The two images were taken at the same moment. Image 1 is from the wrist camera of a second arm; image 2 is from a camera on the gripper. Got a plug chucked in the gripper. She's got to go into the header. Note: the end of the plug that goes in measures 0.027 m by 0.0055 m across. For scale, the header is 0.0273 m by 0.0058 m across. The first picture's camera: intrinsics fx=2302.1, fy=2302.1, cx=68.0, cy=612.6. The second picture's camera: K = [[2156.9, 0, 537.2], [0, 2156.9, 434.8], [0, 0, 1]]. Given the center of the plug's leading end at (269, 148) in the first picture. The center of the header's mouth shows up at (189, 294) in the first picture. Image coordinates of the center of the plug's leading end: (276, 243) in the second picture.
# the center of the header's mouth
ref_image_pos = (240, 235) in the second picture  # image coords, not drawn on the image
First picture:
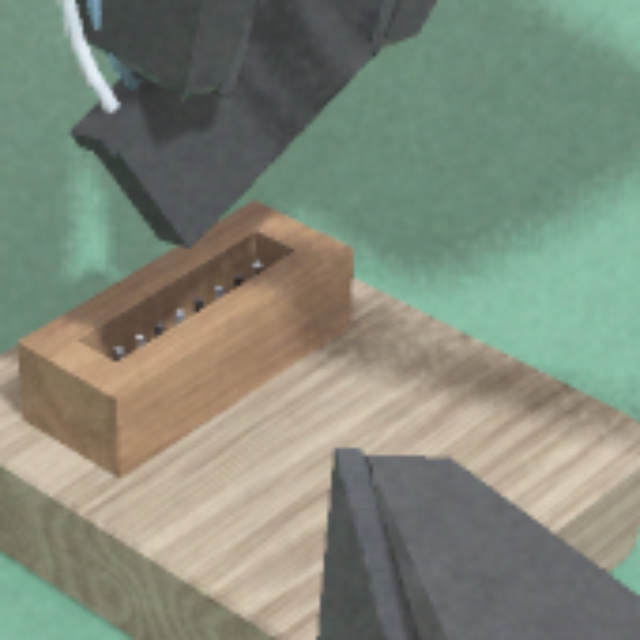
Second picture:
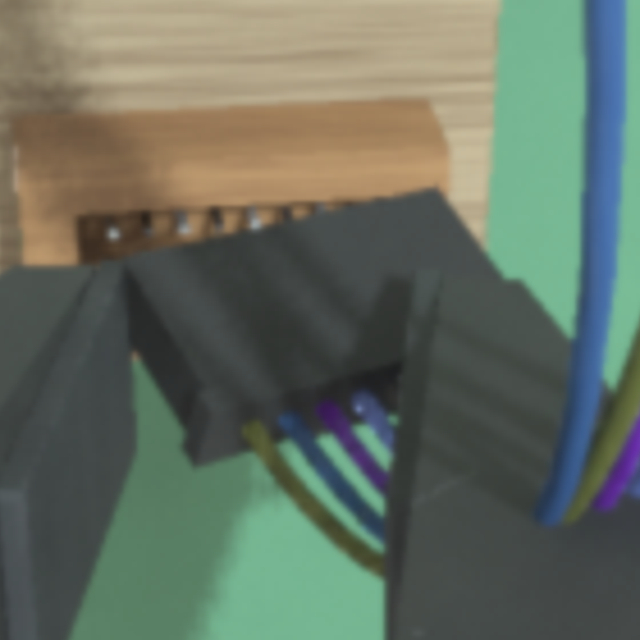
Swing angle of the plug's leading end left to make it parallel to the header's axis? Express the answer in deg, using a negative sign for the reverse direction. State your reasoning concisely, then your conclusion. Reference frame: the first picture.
Leading end at (269, 148)
10 mm back along its center line: (215, 69)
If it were straight, that would be at (270, 54)
The difference has a component of 54.8 px left
At about 10.74 px/mm, that's 54.8 / 10.74 = 5.1 mm
Its rear end leans asin(5.1 / 10) = 31° that way, so its leading end points right
Answer: +31
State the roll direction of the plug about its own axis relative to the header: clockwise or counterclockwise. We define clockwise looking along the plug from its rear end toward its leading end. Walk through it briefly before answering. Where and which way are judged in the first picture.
Across its leading end, its midline runs from (175, 246) to (361, 51)
Matched to the header, that would run from (186, 248) to (349, 50)
So it's rolled about 7° clockwise
Answer: clockwise
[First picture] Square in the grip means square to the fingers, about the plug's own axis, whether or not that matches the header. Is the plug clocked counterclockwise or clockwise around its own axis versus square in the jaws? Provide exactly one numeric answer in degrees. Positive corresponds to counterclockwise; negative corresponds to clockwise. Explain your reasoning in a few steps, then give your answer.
Across its leading end, its midline runs from (175, 246) to (361, 51)
Square in the fingers, that would run from (208, 248) to (327, 53)
So it's rolled about 20° clockwise
Answer: -20
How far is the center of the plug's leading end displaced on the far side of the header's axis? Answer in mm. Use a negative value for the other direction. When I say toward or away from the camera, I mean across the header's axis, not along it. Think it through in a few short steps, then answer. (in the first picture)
The first picture: leading end at (269, 148), header at (189, 294)
The second picture: leading end at (276, 243), header at (240, 235)
Let g be the gap along the axis, d the offset away from the first picture's camera, and s the offset to the right in the first picture
s ≈ 8.1 mm
In the first picture it looks 13.8 mm out along the axis: 0.82 g + 0.57 d - 0.01 s = 13.8
In the second picture it looks 2.4 mm across the axis (right is positive): -0.87 d - 0.5 s = 2.4
Solving: g = 22.1 mm, d = -7.4 mm
Answer: -7.4
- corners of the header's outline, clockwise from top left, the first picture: (77, 340), (256, 230), (296, 250), (116, 362)
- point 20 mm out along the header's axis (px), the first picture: (186, 127)
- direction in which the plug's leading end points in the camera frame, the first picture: [0.55, 0.63, 0.55]
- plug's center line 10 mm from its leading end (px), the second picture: (343, 341)
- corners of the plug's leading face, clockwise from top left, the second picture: (120, 254), (435, 183), (415, 232), (106, 307)
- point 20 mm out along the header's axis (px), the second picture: (274, 356)
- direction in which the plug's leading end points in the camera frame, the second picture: [-0.53, -0.74, 0.41]
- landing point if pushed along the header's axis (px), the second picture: (237, 117)
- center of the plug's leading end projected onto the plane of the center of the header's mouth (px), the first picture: (266, 335)
